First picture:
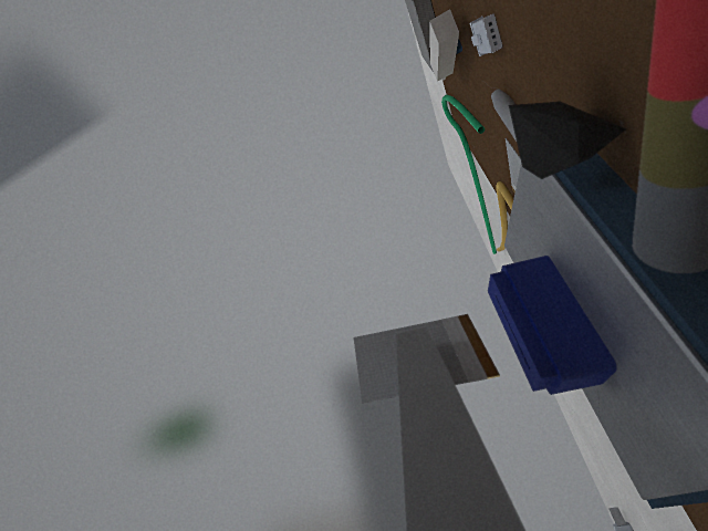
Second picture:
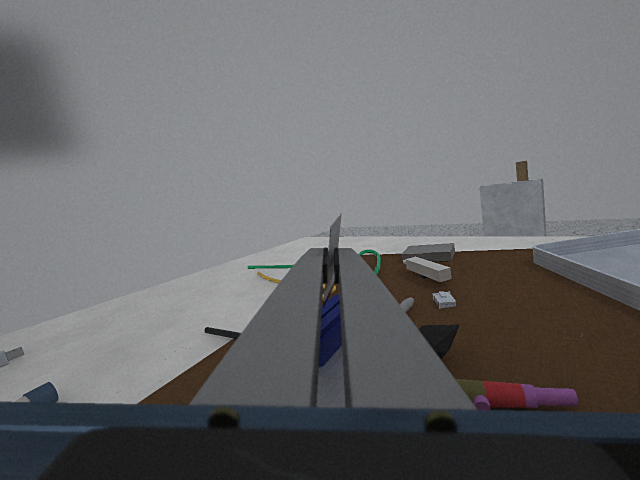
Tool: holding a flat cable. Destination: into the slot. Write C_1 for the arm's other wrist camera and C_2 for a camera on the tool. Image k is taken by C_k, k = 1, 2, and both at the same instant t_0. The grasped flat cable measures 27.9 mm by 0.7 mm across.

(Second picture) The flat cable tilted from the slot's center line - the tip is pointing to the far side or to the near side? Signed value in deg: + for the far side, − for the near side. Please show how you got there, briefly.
If it were straight, the flat cable would be seen about 63° from end-on
It's seen about 61° from end-on
Its rear end leans 63 - 61 = 2° to the near side, so its tip points to the far side
So: +2
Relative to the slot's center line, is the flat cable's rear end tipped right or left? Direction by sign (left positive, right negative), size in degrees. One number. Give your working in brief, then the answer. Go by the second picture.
Tip at (329, 295)
30 mm back along its center line: (334, 244)
If it were straight, that would be at (331, 243)
The difference has a component of 2.8 px right
At about 1.93 px/mm, that's 2.8 / 1.93 = 1.5 mm
Its rear end leans asin(1.5 / 30) = 3° that way, so its tip points left
So: -3
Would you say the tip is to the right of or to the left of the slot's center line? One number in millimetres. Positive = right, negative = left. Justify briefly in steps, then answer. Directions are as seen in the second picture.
Tip at (329, 295), slot at (329, 310)
Gap along the axis ≈ 11.0 mm
Pushed straight in, it lands at (328, 313)
Its miss has a component of 0.6 px left
Scale that way ≈ 1.78 px/mm
Offset = 0.6 / 1.78 = 0.3 mm
So: -0.3
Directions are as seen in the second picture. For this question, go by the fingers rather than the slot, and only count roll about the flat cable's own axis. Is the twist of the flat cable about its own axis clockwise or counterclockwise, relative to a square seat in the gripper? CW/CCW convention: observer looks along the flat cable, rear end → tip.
Clockwise
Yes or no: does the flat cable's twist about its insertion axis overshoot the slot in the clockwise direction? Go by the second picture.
No
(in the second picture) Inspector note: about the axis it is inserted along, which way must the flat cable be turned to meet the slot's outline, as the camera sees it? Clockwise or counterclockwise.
clockwise
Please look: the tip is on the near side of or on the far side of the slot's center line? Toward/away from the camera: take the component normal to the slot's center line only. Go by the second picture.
Near side
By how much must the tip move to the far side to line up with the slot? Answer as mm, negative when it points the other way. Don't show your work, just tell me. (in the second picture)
+3.1
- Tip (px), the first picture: (482, 342)
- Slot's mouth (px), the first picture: (510, 329)
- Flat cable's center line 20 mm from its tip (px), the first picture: (424, 353)
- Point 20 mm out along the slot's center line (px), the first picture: (453, 341)
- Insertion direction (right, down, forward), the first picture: [0.97, -0.23, -0.07]
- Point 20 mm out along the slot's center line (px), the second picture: (330, 278)
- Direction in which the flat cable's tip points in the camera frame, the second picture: [-0.08, 0.94, 0.33]
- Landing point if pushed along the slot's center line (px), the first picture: (514, 335)
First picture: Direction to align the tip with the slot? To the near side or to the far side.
Far side
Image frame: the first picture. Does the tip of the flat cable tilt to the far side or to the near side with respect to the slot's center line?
Far side
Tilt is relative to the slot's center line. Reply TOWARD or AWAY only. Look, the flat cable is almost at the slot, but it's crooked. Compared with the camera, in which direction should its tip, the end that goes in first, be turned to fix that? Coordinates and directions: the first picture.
TOWARD
